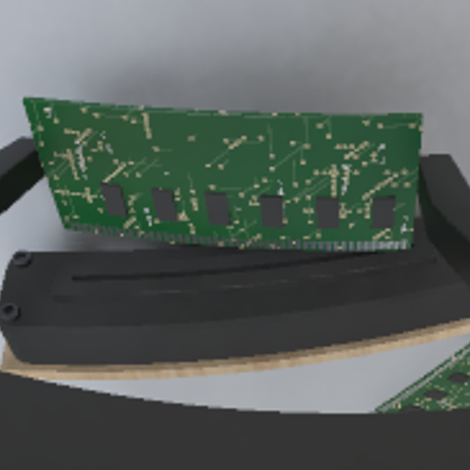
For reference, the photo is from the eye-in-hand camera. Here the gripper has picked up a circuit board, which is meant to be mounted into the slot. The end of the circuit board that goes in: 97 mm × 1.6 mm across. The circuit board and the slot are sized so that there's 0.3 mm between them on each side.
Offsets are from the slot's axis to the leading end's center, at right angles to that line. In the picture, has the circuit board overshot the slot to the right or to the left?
It has overshot to the left.
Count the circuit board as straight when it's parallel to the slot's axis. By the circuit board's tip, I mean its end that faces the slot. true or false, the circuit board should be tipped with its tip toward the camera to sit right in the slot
true
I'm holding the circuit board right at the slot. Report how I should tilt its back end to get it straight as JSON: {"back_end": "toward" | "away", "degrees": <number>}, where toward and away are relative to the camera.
{"back_end": "away", "degrees": 3}
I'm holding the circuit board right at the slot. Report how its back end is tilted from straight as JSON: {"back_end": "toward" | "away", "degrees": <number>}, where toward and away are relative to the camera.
{"back_end": "toward", "degrees": 3}
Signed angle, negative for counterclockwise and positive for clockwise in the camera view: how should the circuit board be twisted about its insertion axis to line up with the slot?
-12°
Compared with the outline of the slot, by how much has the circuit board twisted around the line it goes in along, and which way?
Clockwise, 12°.
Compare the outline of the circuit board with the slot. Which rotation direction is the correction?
Counterclockwise
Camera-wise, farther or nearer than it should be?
Farther
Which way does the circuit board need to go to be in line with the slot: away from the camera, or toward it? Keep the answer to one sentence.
It needs to go toward the camera.
